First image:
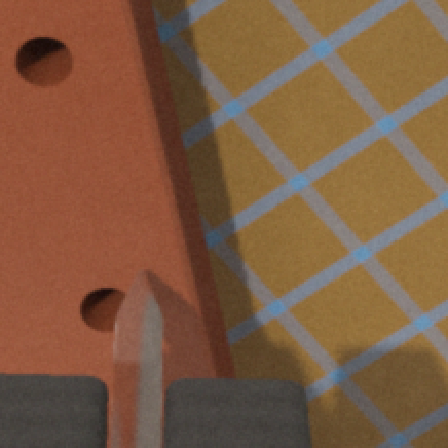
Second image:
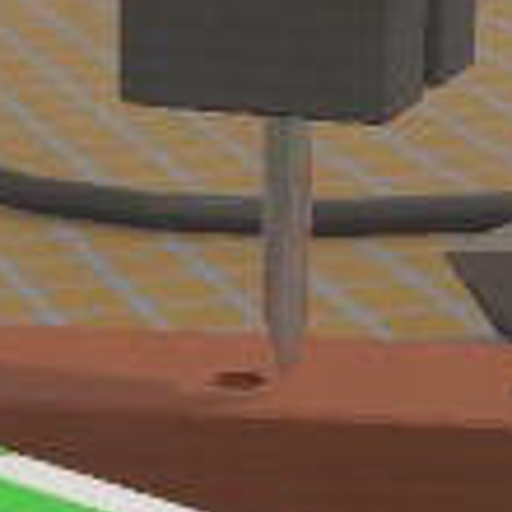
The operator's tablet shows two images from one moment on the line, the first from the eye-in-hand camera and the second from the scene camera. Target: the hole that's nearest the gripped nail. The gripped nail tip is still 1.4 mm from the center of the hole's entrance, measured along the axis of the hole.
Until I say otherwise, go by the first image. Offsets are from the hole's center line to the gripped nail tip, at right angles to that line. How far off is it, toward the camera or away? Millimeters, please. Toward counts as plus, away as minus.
+5 mm
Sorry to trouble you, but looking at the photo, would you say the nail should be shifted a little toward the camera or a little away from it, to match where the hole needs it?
away
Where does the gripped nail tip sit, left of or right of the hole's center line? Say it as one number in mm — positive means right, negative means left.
+3
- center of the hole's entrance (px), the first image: [107, 310]
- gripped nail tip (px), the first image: [141, 272]
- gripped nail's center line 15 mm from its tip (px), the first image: [136, 417]
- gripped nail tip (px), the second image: [285, 379]
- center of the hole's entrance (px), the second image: [238, 380]
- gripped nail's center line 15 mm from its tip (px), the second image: [287, 189]
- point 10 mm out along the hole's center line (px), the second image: [238, 257]
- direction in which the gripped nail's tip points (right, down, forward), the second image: [0.02, 0.92, 0.38]
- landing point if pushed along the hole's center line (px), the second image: [285, 397]
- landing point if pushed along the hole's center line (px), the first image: [141, 260]
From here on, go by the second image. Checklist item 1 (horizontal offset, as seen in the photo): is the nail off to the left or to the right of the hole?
Right
